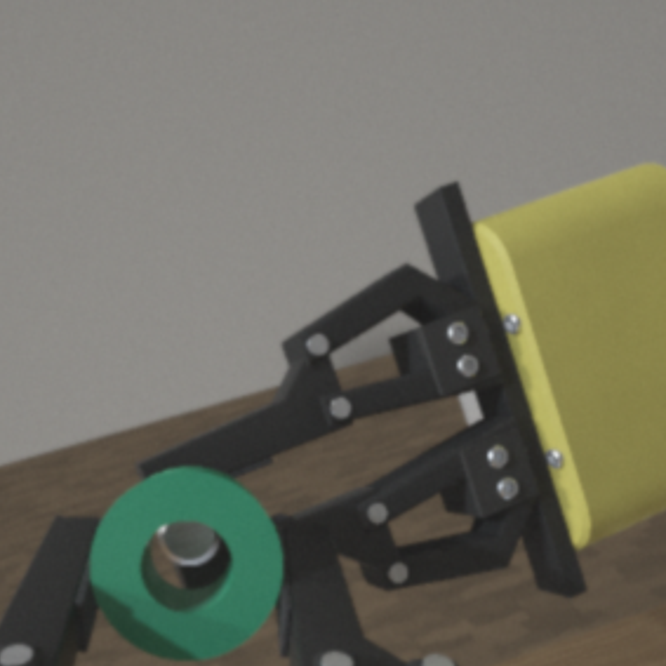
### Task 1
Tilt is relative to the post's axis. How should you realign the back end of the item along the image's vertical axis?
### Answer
Tilt it down
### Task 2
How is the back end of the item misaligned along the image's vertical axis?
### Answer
Tilted up
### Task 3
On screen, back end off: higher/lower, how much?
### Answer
Higher, 2.5°
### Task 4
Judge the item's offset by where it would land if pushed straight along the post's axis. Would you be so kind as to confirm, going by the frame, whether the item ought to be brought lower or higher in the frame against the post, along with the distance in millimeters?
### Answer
Higher, 2 mm
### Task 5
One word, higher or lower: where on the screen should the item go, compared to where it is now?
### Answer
higher
